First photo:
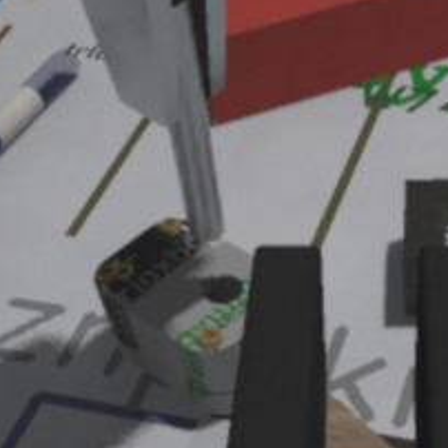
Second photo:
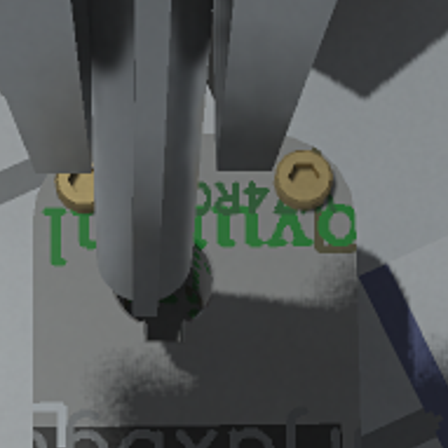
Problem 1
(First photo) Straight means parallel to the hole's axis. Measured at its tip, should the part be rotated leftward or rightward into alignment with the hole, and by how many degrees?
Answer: Rightward, 2.2°
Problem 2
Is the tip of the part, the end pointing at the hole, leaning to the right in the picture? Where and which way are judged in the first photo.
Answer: No
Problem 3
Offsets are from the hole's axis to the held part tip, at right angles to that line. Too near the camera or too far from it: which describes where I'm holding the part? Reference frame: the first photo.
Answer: Too far from it.
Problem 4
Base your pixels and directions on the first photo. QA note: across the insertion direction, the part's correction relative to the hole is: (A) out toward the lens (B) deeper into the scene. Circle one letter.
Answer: A
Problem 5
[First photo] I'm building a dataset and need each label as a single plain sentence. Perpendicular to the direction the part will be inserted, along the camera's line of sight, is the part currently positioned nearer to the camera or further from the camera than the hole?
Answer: It is positioned further from the camera.
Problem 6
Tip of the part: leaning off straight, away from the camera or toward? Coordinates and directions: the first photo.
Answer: Away
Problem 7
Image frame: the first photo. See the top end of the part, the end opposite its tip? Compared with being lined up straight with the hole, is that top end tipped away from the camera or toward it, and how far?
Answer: Toward the camera, 5.0 degrees.
